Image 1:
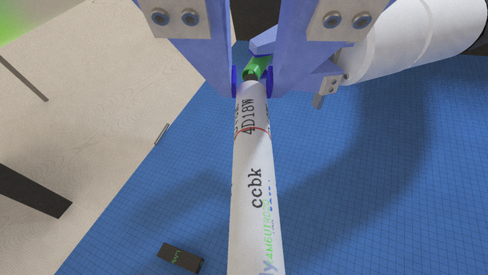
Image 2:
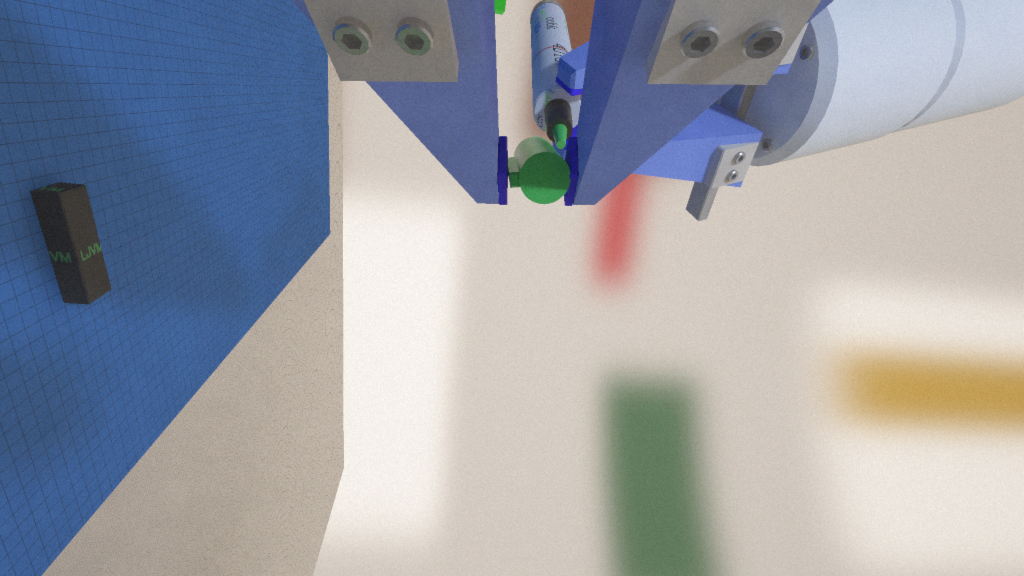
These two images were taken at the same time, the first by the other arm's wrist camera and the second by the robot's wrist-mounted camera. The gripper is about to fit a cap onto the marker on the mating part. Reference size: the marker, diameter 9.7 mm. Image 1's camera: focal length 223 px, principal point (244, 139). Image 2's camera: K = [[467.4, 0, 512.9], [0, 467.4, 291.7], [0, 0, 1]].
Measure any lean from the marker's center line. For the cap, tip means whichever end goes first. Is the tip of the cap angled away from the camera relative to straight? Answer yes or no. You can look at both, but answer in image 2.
yes

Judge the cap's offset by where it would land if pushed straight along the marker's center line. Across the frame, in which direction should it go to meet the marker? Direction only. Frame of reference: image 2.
right

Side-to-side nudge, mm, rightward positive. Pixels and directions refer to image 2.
8.6 mm
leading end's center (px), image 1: (249, 77)
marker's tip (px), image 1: (250, 72)
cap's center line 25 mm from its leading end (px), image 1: (261, 59)
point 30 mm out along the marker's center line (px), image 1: (250, 50)
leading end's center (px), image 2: (534, 158)
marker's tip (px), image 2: (561, 144)
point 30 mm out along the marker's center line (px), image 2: (567, 199)
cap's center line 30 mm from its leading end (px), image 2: (544, 177)
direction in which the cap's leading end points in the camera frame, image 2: [-0.05, -0.42, 0.91]
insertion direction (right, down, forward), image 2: [0.02, -0.72, 0.69]
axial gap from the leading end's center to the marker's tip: 7.8 mm
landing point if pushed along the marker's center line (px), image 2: (533, 145)
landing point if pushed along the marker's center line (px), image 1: (249, 83)

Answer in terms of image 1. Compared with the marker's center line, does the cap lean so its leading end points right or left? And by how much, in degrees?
left, 21°

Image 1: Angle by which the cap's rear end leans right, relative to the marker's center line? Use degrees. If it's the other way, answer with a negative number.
21

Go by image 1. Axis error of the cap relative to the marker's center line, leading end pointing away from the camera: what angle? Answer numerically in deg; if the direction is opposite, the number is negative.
3
